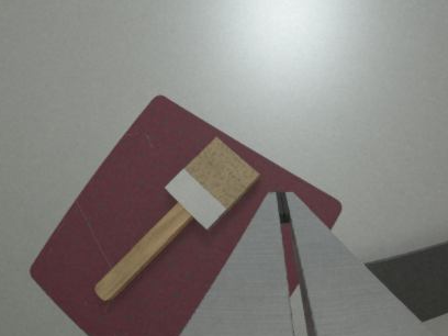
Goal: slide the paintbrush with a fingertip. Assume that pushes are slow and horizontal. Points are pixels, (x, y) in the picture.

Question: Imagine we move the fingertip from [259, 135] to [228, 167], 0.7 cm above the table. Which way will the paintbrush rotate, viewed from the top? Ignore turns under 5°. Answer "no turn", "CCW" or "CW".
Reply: no turn
